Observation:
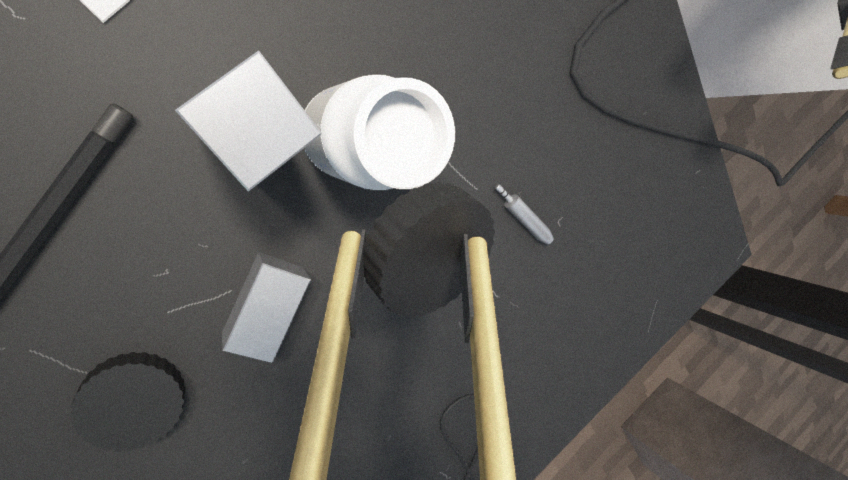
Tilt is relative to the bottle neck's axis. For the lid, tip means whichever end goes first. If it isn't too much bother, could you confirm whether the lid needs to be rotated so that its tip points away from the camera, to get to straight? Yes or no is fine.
Yes
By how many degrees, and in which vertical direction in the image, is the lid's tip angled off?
17° up
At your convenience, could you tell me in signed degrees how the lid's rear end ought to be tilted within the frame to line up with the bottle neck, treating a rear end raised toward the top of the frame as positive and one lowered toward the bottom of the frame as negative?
+17°
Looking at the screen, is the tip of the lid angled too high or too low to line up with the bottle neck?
Too high
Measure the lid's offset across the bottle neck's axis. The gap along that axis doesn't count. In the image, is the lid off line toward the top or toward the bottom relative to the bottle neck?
Toward the bottom
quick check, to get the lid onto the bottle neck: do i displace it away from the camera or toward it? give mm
toward the camera, 7.4 mm
